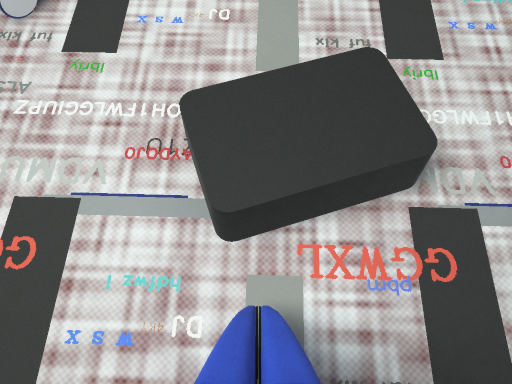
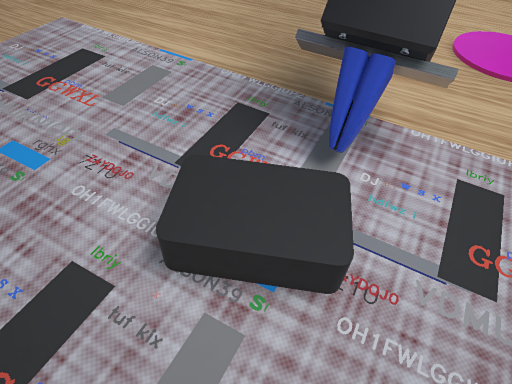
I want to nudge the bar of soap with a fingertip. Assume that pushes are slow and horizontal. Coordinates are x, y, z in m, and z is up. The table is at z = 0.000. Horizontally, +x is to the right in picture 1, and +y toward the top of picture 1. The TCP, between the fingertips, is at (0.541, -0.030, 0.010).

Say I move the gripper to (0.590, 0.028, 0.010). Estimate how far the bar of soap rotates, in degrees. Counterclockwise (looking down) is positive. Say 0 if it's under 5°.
13

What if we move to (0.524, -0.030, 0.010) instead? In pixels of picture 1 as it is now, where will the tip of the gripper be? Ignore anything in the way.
(206, 330)

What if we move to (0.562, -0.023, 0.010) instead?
(322, 306)

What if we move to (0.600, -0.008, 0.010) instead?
(429, 263)

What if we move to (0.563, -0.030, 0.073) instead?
(367, 261)
